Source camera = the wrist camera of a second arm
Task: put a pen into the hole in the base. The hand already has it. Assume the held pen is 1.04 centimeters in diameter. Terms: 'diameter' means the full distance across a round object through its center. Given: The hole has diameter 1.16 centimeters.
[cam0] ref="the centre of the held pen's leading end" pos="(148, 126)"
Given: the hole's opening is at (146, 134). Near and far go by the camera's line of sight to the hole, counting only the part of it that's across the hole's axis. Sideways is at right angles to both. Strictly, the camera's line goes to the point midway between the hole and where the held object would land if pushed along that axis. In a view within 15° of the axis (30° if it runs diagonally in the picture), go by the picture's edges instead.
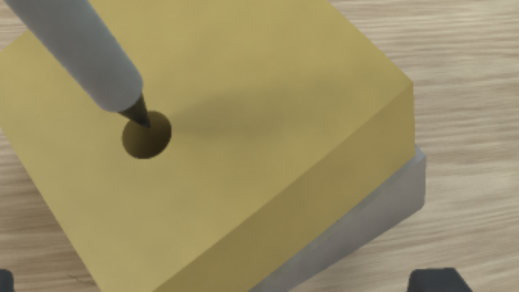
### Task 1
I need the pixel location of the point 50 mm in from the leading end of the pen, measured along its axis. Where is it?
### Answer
(57, 13)

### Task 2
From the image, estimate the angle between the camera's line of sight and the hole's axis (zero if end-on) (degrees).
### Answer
30.8°

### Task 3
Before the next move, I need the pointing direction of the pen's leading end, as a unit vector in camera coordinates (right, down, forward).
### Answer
[0.33, 0.38, 0.87]

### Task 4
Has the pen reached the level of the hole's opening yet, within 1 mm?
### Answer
yes

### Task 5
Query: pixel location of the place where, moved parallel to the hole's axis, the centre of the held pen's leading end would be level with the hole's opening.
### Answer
(148, 126)

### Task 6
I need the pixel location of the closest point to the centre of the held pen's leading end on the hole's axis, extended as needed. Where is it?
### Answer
(146, 134)

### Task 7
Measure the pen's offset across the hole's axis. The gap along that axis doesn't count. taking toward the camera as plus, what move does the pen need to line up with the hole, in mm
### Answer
+1 mm

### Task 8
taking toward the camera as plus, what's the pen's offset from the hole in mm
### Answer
-1 mm

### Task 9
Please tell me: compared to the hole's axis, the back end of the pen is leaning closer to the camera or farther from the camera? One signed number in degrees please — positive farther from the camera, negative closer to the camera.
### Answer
-3.2

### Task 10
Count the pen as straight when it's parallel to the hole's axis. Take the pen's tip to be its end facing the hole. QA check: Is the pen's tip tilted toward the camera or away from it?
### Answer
The tip is tilted 3.2° away from the camera.

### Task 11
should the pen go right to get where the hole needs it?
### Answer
no

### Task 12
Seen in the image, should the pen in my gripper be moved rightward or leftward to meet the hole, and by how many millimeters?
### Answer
Leftward, 2 mm

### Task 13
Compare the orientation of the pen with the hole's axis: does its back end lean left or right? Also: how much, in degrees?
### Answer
right, 0.6°
